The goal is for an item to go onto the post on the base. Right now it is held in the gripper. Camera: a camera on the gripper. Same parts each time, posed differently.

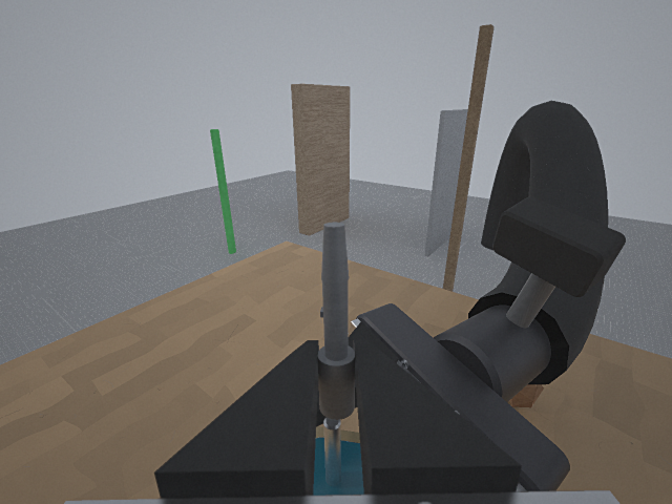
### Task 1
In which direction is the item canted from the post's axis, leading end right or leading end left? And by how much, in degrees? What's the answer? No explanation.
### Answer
0°
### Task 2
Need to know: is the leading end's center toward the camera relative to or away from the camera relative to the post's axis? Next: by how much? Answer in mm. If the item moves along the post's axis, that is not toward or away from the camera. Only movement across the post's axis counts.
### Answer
away, 1.4 mm
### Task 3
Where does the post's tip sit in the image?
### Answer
(332,420)
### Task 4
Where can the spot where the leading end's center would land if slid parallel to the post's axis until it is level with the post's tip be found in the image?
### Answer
(337,417)

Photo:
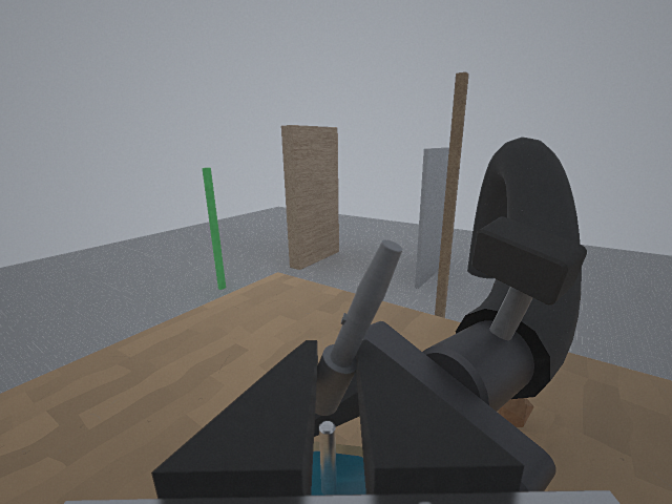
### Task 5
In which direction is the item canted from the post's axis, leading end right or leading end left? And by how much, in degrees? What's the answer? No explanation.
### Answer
left, 19°
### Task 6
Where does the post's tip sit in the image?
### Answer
(327,426)
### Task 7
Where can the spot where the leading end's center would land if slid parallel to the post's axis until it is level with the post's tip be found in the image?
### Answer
(322,426)

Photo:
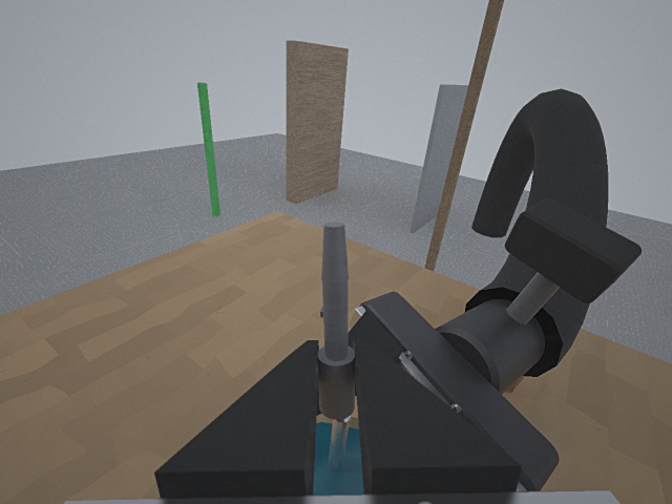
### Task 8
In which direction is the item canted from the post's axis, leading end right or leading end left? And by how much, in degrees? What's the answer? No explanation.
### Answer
right, 6°
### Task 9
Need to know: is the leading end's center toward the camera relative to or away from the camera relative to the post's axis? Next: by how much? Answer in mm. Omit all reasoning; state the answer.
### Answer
toward, 0.4 mm
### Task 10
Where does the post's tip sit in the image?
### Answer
(342,413)
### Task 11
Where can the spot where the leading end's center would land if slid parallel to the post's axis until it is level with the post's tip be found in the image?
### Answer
(336,413)

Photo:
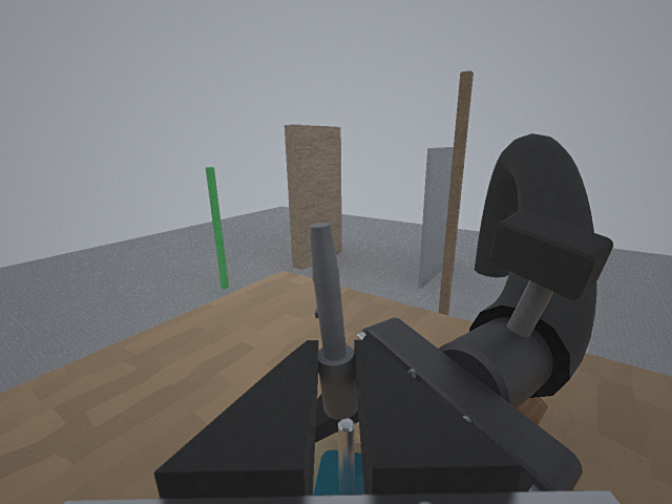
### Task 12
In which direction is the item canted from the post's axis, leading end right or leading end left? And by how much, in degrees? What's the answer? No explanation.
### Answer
right, 5°
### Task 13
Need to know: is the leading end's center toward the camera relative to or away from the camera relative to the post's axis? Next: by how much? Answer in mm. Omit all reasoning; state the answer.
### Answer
0.0 mm
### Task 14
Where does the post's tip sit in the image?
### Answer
(346,423)
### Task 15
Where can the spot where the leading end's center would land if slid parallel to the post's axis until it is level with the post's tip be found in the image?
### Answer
(341,423)

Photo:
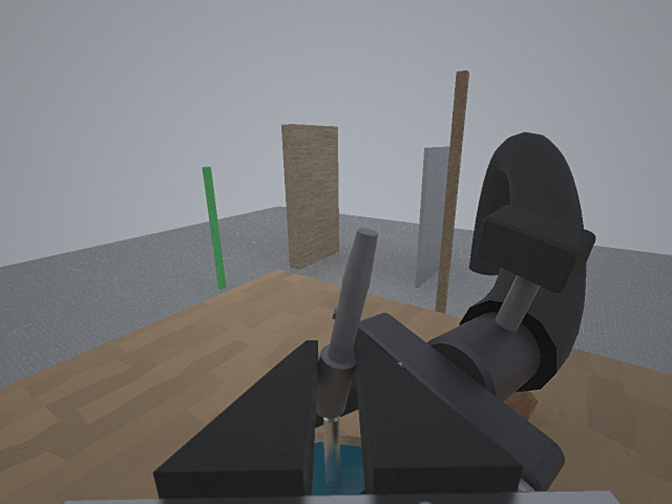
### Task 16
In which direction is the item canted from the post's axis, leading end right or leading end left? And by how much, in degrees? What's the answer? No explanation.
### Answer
left, 11°
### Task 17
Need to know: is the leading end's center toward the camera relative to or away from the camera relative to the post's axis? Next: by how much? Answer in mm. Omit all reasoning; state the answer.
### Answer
toward, 0.9 mm
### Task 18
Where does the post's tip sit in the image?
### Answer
(331,414)
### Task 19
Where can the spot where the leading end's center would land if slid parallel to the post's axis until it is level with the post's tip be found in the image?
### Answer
(328,416)

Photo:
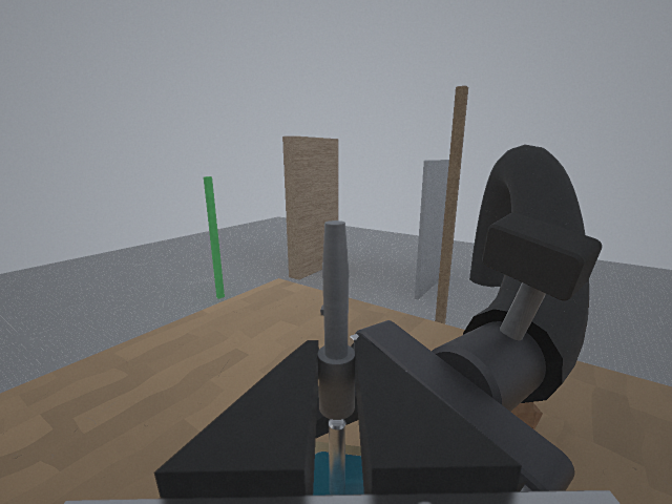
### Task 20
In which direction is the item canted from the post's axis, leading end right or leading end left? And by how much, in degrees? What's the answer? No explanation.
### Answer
0°
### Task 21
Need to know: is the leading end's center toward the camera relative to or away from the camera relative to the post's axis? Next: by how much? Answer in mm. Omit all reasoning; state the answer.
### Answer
0.0 mm
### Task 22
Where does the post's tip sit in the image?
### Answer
(337,421)
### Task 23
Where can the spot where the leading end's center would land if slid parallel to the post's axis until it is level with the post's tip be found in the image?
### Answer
(337,421)

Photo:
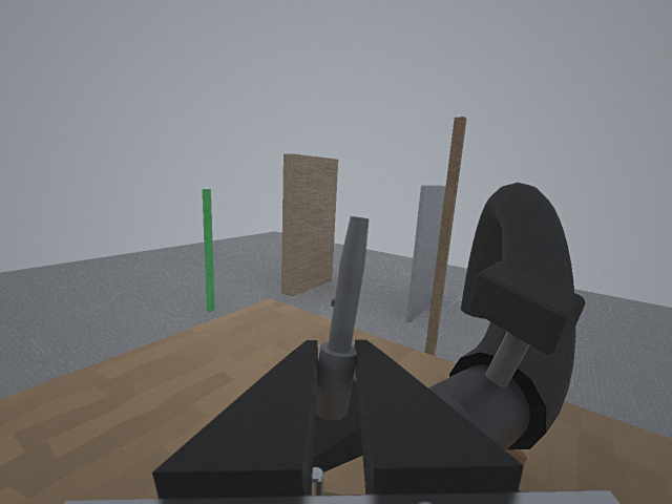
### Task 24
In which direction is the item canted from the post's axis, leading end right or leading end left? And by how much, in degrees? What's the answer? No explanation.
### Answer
left, 6°
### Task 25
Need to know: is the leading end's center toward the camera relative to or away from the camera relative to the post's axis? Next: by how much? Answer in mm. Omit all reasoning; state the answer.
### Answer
away, 2.2 mm
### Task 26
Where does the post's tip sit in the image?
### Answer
(315,472)
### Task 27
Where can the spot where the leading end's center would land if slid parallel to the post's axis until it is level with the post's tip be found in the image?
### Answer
(326,468)

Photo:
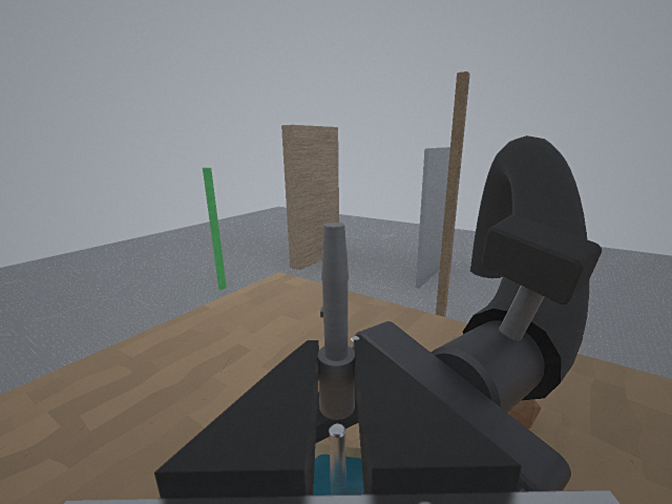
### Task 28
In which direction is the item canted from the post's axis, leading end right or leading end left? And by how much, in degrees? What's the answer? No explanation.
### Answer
0°
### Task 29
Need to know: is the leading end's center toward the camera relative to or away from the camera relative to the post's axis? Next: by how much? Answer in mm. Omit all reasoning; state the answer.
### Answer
0.0 mm
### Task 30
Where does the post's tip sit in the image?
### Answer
(337,429)
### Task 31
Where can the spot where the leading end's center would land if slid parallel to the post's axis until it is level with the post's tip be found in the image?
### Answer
(337,429)
